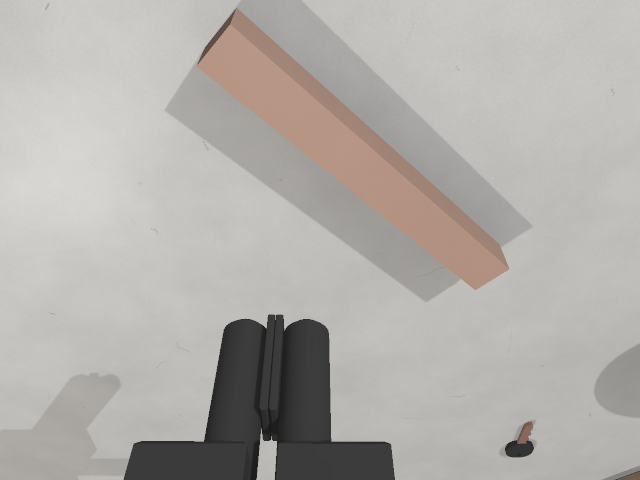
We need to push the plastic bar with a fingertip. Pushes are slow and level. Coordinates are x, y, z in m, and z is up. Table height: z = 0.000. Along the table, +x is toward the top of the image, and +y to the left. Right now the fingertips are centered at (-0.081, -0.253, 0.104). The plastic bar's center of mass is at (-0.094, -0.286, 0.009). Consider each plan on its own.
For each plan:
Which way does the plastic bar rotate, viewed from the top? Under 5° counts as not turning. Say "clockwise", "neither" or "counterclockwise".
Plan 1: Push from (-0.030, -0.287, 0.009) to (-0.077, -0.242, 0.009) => counterclockwise
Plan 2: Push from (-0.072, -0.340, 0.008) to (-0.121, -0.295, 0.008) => clockwise
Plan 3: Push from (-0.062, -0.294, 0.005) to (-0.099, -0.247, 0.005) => counterclockwise
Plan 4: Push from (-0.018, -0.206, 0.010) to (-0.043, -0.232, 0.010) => neither
